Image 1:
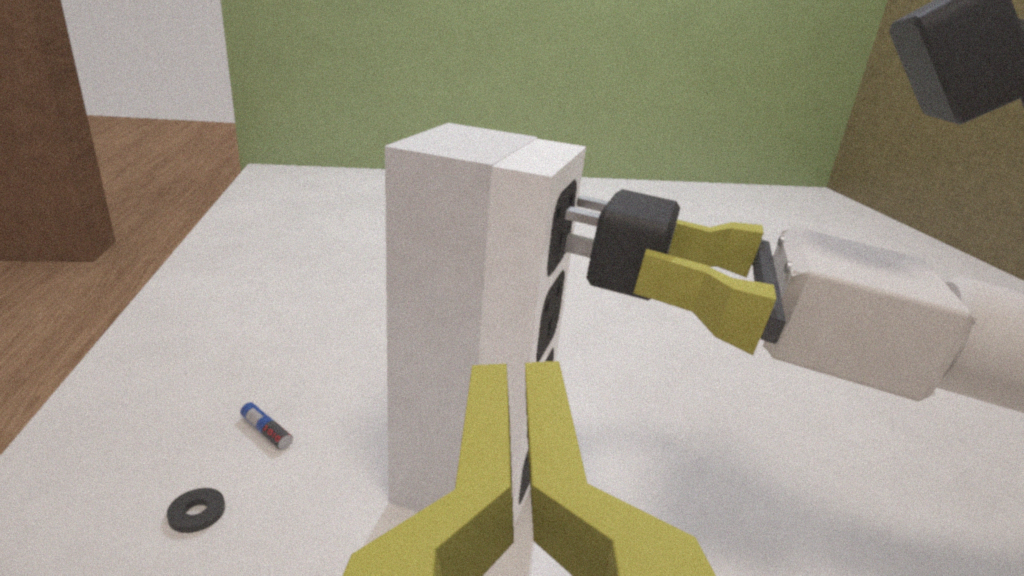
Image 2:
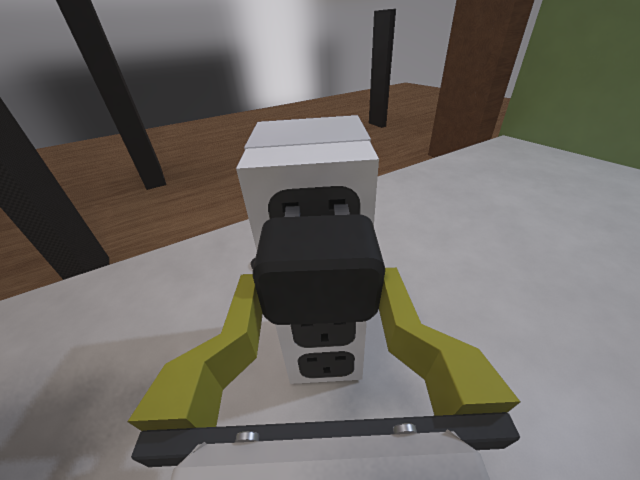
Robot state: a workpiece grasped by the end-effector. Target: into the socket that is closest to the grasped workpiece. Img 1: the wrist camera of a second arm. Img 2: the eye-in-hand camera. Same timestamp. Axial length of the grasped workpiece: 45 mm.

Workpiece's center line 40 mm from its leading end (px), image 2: [319, 288]
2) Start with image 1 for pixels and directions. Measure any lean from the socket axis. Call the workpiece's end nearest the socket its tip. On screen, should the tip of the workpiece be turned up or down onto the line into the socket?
down
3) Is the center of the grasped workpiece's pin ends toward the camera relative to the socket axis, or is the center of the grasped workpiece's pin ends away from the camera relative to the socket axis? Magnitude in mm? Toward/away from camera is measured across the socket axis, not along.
Away, 0.8 mm
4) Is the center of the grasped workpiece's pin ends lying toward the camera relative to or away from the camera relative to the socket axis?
Away
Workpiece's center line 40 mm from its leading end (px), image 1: [657, 247]
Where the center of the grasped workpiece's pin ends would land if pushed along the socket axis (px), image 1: [563, 225]
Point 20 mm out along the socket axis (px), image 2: [316, 248]
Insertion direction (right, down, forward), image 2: [-0.03, -0.61, 0.79]
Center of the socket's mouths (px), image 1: [562, 227]
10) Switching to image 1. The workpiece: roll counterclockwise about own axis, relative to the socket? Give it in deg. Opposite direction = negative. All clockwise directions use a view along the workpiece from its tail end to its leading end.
-1
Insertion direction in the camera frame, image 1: [-0.95, -0.22, 0.24]
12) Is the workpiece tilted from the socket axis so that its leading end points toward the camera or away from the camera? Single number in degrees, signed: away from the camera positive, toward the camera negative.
0
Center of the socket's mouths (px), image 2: [315, 223]
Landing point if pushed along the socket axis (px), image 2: [317, 221]
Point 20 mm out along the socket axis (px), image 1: [606, 235]
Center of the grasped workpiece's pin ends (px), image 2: [317, 224]
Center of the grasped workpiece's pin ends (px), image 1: [568, 226]
